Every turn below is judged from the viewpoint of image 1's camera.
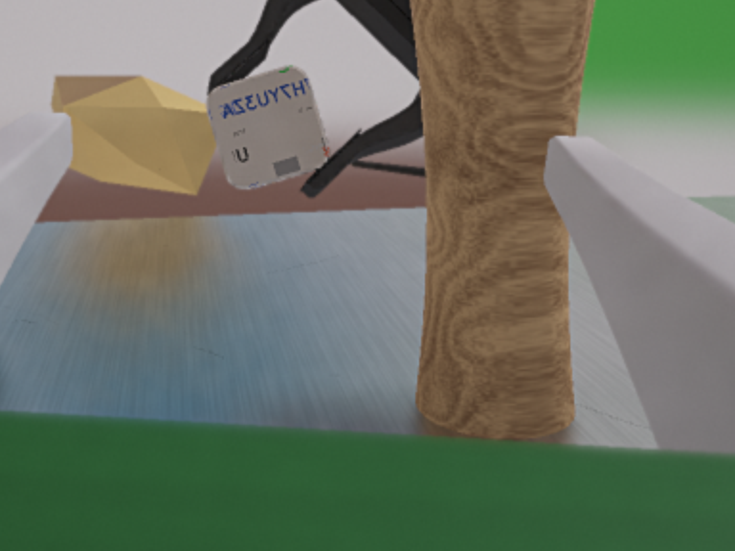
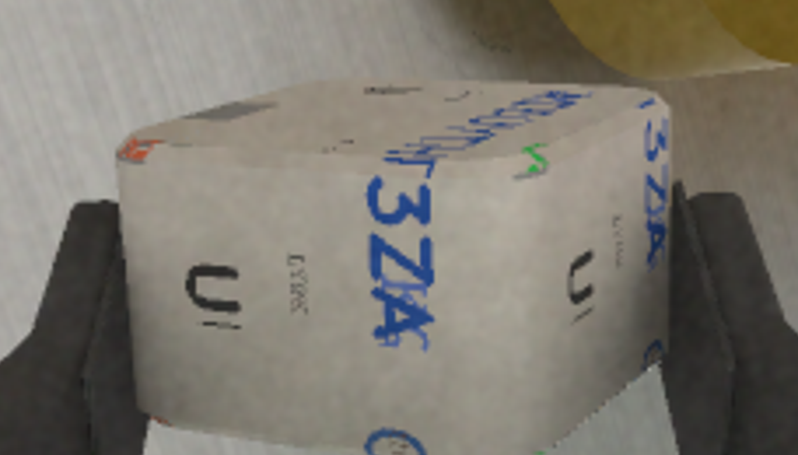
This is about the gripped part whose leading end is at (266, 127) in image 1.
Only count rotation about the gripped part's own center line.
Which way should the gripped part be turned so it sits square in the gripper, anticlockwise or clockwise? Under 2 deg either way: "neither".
anticlockwise
